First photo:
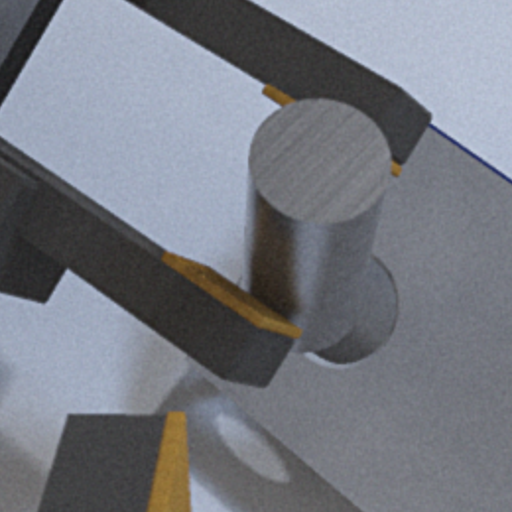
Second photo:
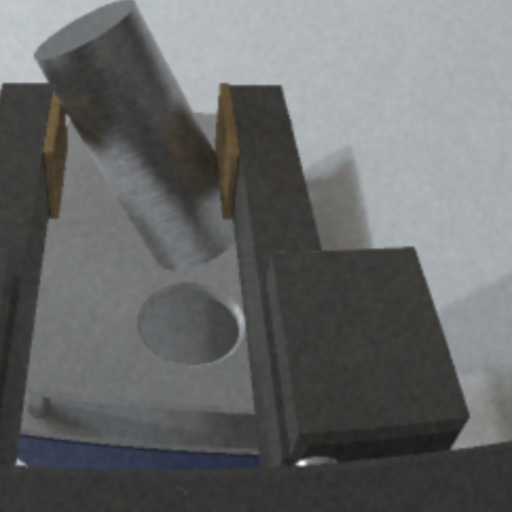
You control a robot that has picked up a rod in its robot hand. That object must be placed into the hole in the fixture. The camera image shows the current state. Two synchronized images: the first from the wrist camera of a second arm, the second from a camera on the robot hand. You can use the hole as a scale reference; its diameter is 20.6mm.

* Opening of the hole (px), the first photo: [341, 307]
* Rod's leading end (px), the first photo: [300, 298]
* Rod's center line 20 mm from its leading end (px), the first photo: [307, 244]
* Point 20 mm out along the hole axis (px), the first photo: [296, 293]
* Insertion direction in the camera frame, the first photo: [0.39, 0.11, 0.92]
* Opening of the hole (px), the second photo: [191, 322]
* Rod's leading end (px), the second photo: [200, 235]
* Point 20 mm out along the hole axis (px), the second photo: [200, 258]
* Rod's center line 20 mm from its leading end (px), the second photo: [152, 151]
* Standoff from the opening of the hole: 23.6 mm
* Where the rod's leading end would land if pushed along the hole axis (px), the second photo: [190, 312]
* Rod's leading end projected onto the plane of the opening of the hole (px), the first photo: [353, 313]
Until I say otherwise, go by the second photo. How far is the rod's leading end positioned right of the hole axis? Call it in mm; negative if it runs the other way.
-0.6
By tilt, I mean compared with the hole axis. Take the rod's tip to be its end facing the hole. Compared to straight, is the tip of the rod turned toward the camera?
Yes
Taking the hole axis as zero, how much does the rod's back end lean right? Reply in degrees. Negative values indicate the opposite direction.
-31
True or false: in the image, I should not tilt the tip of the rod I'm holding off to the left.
False
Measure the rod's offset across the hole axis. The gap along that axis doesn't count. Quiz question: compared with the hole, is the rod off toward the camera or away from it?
Away from it
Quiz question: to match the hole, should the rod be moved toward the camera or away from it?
Toward it
